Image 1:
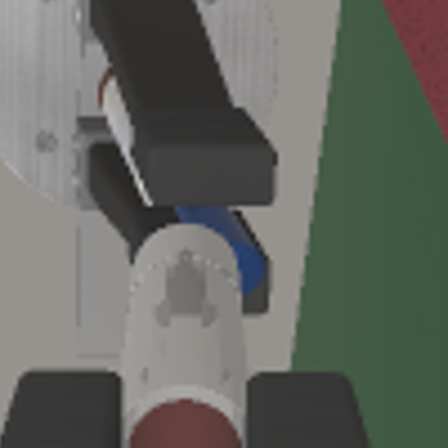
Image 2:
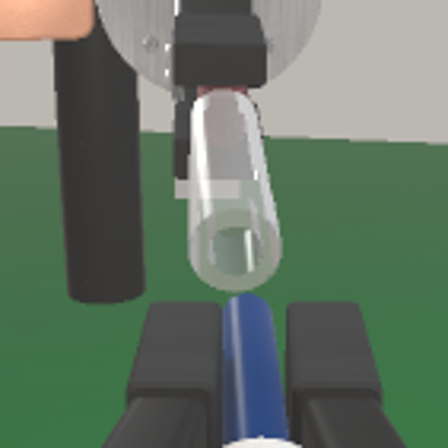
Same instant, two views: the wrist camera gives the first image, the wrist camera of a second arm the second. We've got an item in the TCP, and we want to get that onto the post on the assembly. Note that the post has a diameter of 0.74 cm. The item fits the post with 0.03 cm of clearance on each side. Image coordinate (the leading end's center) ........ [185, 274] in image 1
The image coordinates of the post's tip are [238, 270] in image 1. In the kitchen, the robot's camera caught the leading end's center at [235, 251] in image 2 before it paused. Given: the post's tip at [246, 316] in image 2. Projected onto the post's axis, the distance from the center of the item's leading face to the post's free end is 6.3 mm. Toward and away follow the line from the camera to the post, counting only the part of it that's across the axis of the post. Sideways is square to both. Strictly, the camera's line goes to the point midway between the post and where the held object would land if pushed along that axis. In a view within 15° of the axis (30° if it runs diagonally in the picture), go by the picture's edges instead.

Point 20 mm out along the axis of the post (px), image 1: [265, 317]
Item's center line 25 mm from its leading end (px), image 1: [185, 331]
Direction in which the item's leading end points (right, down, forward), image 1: [0.01, -0.24, 0.97]
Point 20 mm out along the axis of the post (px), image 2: [243, 275]
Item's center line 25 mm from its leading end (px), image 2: [229, 190]
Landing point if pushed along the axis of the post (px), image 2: [235, 263]
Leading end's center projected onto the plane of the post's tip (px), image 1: [179, 260]
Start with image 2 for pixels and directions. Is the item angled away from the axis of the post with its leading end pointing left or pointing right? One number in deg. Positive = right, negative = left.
1
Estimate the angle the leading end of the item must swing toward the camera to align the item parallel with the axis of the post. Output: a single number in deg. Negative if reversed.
8
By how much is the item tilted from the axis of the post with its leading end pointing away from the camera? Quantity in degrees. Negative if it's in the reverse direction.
8
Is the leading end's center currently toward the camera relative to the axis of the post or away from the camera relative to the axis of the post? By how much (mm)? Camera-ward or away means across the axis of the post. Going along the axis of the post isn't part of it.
Toward, 8.1 mm
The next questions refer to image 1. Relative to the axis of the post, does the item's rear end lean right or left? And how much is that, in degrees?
Left, 6°
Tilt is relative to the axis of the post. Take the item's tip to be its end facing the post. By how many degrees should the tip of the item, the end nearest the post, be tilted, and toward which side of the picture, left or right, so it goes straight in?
6° to the left
